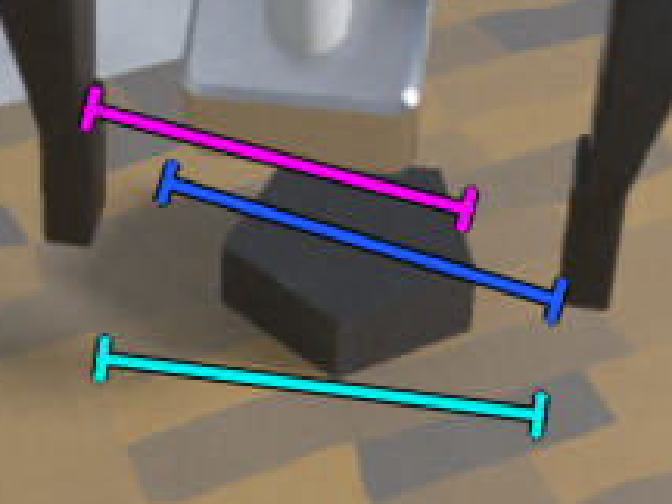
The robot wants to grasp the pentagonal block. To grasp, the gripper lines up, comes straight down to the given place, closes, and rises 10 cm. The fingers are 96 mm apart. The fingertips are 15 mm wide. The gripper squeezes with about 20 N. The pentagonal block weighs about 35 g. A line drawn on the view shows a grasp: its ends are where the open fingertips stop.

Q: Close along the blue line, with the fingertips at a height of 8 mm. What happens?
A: It's held firmly, and lifts cleanly.
